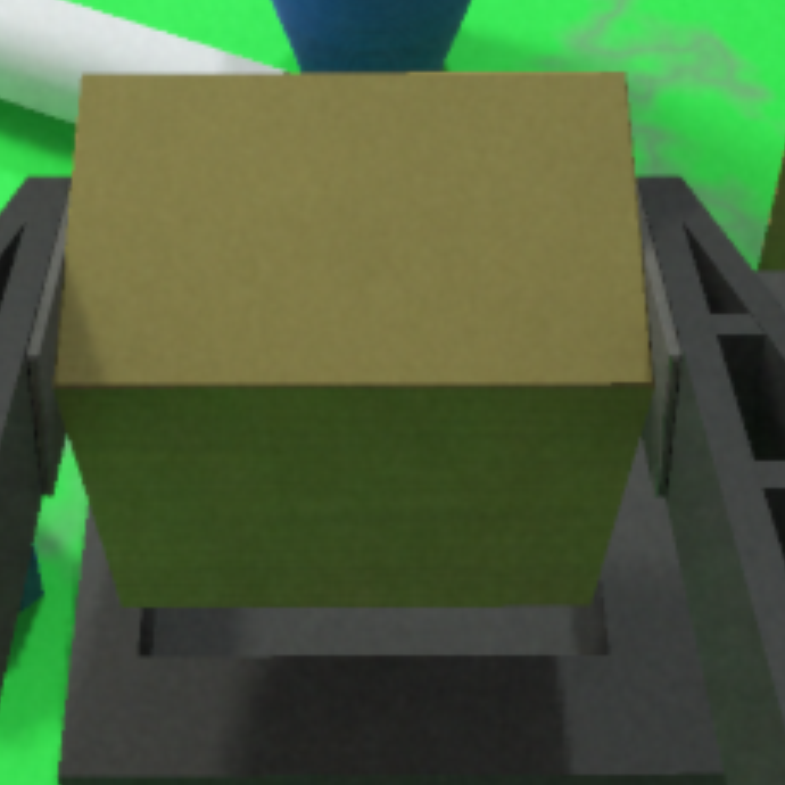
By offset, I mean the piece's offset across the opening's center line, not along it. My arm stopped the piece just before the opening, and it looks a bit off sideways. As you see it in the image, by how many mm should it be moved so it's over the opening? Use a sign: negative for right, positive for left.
-2 mm
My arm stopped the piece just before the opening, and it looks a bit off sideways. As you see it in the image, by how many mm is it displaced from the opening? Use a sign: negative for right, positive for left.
+2 mm
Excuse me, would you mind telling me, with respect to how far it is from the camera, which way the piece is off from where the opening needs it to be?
Too near the camera
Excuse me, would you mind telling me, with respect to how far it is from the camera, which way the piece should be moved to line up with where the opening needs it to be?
Farther from the camera
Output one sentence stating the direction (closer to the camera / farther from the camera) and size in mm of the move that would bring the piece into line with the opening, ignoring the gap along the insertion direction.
Move it 4 mm farther from the camera.
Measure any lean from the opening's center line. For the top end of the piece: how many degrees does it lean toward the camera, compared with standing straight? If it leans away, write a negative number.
+13°
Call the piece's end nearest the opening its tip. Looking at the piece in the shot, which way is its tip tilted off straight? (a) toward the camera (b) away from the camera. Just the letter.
b
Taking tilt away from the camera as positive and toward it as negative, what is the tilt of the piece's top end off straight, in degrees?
-13°
